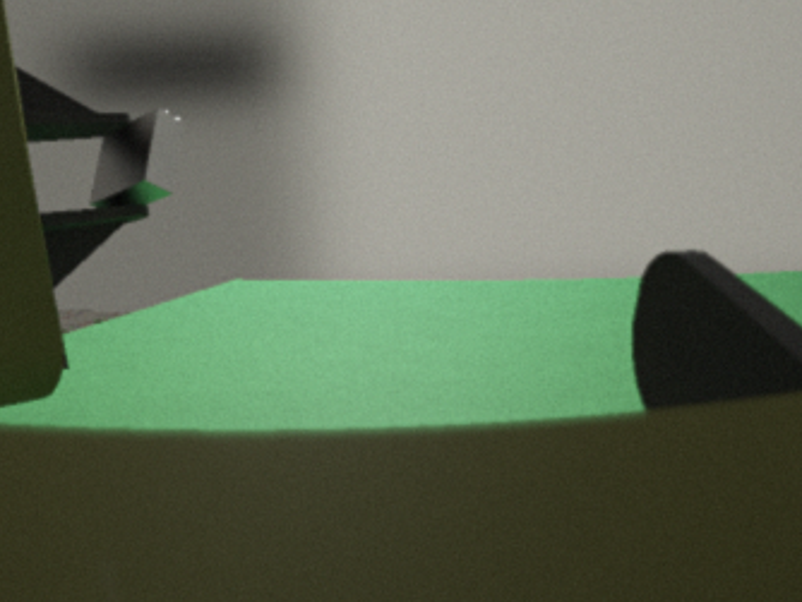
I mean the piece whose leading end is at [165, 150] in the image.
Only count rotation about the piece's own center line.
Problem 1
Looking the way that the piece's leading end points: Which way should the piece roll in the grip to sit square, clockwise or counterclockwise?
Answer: clockwise
